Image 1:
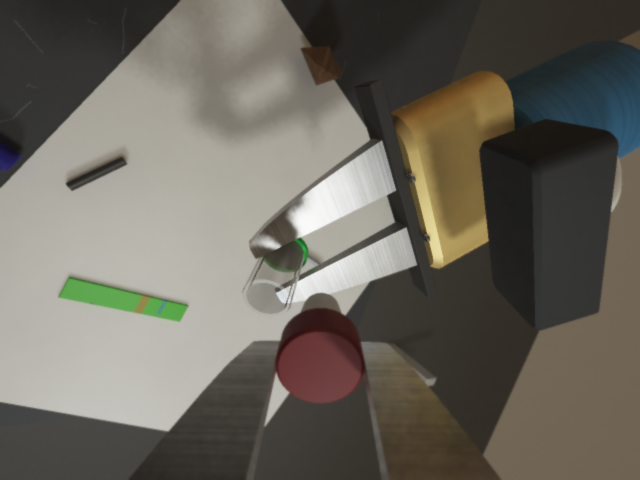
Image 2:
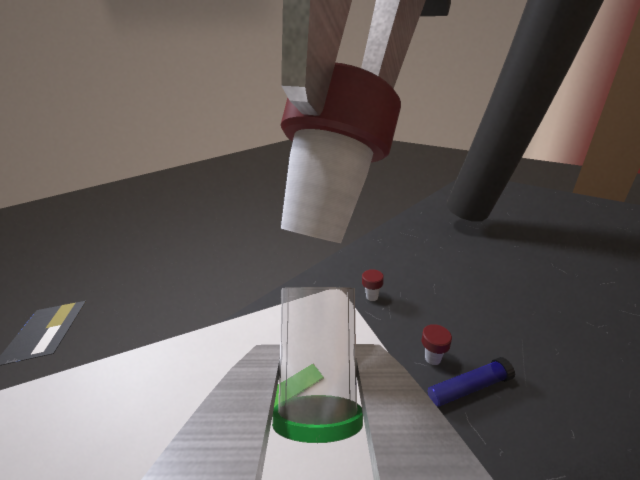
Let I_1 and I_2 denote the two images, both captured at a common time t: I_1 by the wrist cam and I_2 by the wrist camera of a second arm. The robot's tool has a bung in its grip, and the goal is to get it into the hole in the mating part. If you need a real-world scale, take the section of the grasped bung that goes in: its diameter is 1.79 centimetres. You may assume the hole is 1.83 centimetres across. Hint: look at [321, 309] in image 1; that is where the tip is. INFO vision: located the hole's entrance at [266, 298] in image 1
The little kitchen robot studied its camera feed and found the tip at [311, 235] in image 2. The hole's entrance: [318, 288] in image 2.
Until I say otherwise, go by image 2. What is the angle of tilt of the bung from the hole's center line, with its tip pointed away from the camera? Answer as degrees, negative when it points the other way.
13
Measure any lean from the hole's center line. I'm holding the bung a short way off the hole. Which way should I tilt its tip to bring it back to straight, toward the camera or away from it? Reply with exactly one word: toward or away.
toward
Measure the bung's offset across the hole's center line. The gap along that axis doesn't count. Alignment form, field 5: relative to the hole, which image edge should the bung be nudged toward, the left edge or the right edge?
Right edge
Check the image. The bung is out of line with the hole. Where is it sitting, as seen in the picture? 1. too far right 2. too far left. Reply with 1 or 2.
2
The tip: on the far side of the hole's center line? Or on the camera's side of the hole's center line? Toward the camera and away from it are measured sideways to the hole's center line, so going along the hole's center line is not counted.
Camera's side
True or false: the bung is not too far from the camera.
True
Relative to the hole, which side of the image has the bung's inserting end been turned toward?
Left
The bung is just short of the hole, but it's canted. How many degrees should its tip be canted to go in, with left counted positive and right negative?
-14°
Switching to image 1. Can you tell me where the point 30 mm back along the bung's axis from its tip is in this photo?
[320, 361]
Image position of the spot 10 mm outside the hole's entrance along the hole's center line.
[260, 316]
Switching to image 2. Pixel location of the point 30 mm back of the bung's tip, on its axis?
[343, 106]
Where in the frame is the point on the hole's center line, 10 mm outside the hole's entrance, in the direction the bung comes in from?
[318, 255]
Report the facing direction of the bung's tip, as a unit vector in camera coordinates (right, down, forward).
[-0.24, 0.97, 0.00]
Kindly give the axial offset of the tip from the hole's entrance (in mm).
10.9 mm
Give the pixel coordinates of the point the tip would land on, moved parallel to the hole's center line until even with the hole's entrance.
[310, 284]
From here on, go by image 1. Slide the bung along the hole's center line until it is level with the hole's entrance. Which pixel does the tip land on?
[324, 289]
